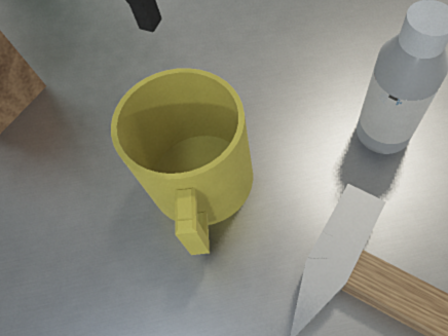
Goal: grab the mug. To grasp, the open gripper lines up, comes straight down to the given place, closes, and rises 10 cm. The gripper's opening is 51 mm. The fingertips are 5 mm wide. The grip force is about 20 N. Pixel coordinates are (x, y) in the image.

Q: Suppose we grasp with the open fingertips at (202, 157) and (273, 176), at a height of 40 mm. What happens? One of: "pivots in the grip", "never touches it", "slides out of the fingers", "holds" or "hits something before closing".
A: holds
